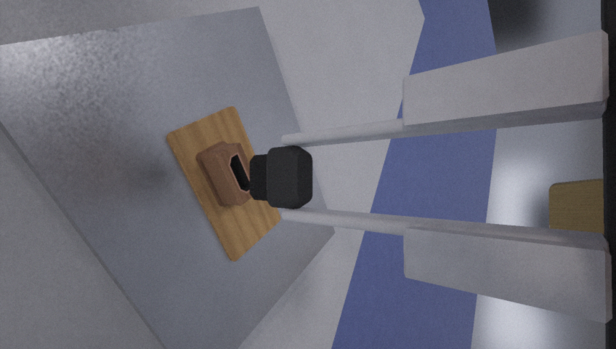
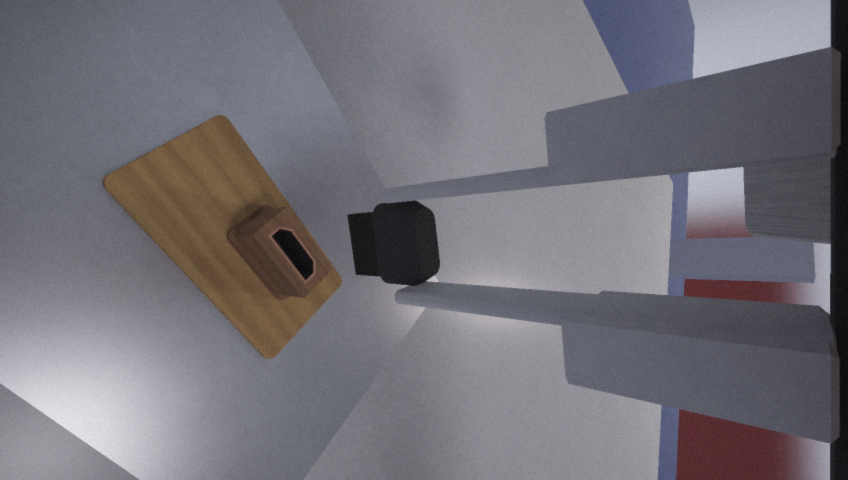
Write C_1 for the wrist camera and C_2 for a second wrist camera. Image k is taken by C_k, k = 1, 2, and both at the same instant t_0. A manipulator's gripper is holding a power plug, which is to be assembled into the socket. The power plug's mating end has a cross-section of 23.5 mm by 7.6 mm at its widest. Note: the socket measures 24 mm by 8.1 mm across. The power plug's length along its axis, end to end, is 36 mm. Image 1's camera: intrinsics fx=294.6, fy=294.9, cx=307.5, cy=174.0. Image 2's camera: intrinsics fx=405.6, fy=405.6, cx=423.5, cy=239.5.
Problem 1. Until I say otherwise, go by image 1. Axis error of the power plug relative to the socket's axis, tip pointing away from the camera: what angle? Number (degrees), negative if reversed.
+1
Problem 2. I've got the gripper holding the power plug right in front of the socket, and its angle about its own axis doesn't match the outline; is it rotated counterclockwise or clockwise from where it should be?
It's rotated 29° clockwise from where it should be.
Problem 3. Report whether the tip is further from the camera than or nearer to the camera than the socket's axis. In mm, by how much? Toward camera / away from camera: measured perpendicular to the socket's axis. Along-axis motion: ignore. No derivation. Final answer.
11.2 mm nearer
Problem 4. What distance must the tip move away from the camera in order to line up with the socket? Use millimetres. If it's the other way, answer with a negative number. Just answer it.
+11.2
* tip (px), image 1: [254, 177]
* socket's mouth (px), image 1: [240, 174]
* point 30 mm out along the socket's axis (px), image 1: [273, 174]
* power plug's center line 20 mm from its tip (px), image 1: [281, 177]
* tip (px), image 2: [358, 243]
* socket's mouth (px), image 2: [295, 252]
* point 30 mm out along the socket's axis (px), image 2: [338, 252]
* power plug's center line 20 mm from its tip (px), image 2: [394, 243]
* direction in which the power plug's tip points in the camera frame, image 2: [-0.75, 0.01, 0.66]
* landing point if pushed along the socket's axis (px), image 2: [318, 244]
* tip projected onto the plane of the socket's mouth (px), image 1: [224, 176]
